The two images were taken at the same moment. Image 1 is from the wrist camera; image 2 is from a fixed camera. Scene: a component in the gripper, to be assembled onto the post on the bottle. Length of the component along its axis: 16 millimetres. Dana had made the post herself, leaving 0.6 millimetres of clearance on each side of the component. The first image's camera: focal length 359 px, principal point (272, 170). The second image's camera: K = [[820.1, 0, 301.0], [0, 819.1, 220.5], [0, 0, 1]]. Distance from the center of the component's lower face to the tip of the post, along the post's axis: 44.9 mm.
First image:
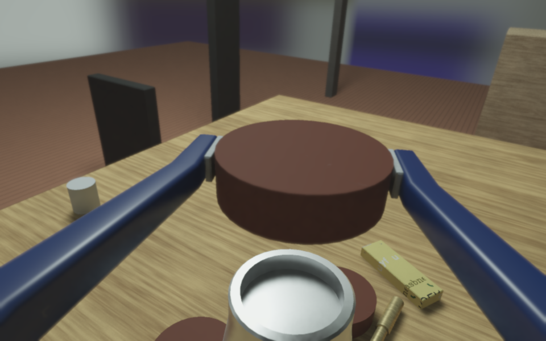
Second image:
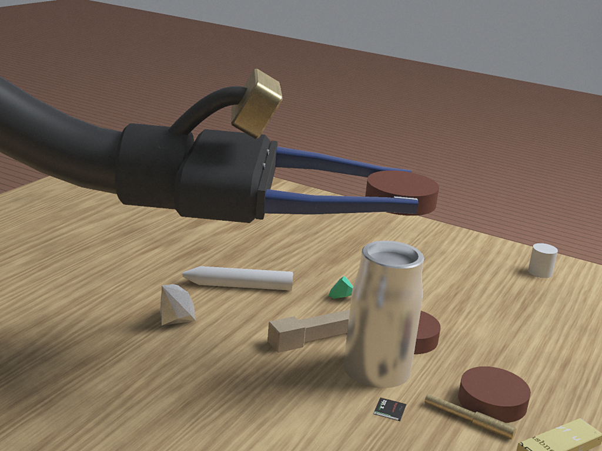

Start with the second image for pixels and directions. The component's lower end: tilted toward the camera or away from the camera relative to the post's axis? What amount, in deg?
0 degrees
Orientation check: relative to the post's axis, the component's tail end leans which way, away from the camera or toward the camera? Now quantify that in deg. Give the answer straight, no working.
0 degrees
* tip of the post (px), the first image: (291, 289)
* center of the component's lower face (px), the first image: (299, 192)
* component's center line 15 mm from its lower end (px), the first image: (302, 152)
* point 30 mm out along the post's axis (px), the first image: (296, 228)
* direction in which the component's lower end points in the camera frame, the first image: [-0.03, 0.89, 0.46]
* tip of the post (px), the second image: (393, 253)
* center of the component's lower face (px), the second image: (400, 202)
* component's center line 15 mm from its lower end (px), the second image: (402, 184)
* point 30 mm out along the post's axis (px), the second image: (397, 219)
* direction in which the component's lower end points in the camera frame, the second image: [-0.08, 0.92, 0.39]
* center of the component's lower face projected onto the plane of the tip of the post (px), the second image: (393, 253)
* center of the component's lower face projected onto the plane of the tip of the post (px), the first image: (291, 288)
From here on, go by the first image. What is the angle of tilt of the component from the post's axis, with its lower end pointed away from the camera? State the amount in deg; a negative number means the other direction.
0
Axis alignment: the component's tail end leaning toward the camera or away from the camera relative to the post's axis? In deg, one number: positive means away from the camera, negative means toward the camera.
0
